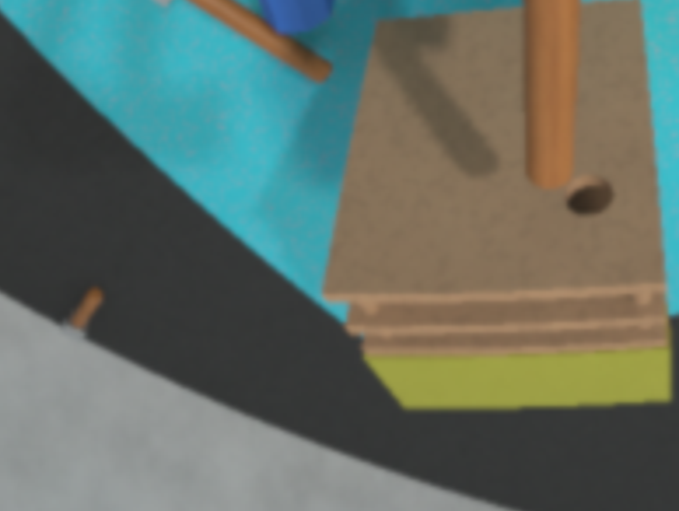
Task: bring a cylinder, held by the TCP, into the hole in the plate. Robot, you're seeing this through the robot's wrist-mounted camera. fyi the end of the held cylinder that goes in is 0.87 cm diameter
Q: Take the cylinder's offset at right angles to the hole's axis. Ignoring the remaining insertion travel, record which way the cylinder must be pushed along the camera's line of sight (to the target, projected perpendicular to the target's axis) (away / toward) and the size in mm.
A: Away, 11.4 mm
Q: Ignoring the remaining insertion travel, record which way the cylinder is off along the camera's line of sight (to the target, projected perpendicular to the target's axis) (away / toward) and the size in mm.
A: Toward, 11.4 mm
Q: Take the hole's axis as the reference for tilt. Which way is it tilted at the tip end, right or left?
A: left
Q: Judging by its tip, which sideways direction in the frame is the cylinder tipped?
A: Left
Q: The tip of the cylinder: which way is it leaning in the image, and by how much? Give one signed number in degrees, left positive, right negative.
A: 8°
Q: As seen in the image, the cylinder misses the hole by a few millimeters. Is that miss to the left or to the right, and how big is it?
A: To the left, 6.9 mm
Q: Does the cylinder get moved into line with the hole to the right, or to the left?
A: right
